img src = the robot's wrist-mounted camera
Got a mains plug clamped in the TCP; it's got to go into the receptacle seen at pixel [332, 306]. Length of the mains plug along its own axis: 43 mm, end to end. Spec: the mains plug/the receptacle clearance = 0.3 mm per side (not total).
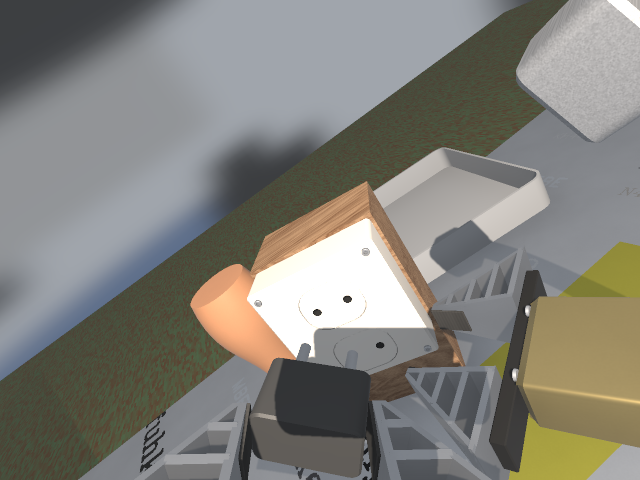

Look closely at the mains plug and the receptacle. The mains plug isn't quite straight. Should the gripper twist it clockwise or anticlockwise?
anticlockwise

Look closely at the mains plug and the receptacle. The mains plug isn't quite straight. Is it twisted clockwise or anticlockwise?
clockwise

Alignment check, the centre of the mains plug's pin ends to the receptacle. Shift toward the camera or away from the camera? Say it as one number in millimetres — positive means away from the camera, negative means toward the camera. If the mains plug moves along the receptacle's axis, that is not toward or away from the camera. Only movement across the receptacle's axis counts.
+18.4

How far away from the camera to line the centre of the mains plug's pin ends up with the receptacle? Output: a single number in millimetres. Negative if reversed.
+18.4

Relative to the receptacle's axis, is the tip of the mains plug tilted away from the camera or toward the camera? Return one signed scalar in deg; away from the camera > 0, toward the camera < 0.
+1.2

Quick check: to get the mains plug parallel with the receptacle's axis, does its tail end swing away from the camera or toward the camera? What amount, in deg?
Away, 1.2°

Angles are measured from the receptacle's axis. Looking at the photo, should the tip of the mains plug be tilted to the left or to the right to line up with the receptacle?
To the left.

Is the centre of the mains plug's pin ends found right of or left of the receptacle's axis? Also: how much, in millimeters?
Right, 0.2 mm

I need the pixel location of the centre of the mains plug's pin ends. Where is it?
(329, 349)

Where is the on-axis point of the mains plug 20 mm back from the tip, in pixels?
(319, 389)

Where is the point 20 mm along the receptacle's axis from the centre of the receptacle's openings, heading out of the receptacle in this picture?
(330, 331)

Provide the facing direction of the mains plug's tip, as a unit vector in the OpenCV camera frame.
[0.19, -0.45, 0.87]

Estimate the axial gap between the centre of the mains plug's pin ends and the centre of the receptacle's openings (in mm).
51.1 mm

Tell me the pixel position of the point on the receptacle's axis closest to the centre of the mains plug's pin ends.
(326, 381)

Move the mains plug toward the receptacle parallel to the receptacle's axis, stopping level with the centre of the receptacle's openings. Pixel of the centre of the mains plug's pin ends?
(334, 277)
